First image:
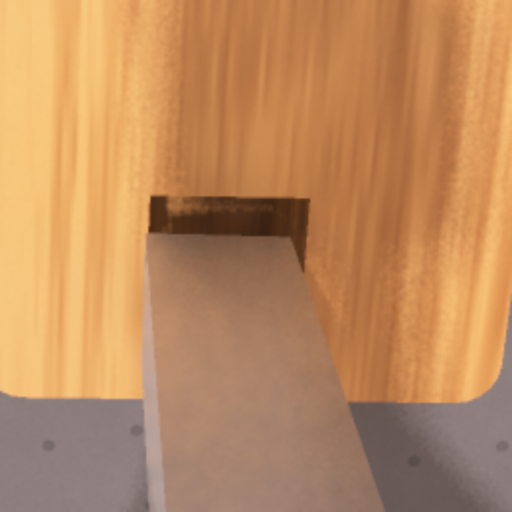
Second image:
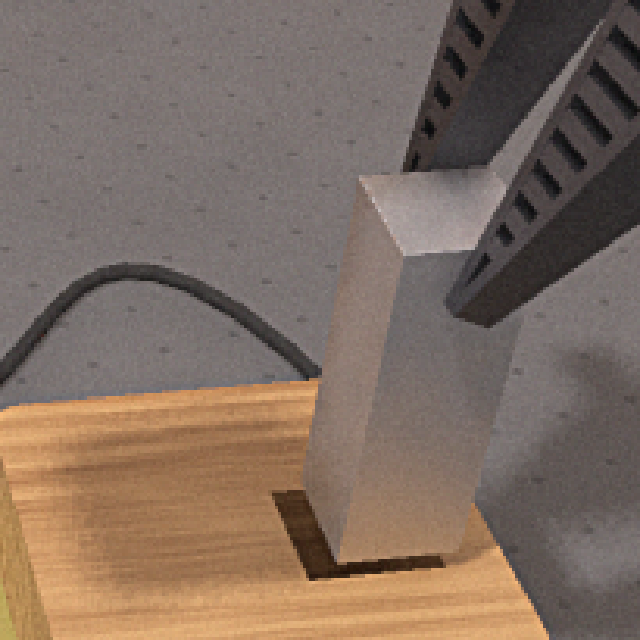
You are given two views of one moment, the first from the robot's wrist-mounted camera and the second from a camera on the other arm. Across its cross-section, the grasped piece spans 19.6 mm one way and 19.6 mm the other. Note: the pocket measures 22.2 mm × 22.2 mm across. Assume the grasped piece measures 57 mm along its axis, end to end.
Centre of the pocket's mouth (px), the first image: (225, 269)
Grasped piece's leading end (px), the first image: (214, 299)
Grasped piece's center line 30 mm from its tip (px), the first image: (240, 445)
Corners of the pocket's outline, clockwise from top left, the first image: (150, 195), (310, 198), (298, 340), (143, 338)
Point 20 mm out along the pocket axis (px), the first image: (249, 353)
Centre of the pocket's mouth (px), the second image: (356, 529)
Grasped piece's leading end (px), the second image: (378, 516)
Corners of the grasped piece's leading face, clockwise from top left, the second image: (300, 482), (416, 471), (458, 552), (336, 564)
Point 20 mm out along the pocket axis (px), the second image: (375, 428)
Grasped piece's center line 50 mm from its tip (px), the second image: (440, 248)
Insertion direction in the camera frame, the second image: [0.00, 0.74, 0.68]
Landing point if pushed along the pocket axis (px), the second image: (374, 535)
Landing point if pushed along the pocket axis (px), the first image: (210, 284)

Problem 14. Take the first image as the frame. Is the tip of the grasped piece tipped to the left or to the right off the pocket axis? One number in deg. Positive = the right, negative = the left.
2

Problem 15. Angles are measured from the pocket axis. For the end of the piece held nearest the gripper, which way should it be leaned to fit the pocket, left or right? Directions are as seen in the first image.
right

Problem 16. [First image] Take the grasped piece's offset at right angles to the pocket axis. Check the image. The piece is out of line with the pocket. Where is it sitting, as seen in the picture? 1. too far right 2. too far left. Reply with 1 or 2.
2

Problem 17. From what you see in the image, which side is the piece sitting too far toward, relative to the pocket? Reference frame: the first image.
The left

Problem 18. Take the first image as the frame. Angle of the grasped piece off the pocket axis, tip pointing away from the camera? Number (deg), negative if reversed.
1

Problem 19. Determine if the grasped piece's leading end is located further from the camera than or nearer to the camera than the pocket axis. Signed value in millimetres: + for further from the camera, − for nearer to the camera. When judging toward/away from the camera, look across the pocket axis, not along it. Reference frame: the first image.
2

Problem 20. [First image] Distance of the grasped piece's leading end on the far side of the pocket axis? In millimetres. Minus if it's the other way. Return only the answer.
2
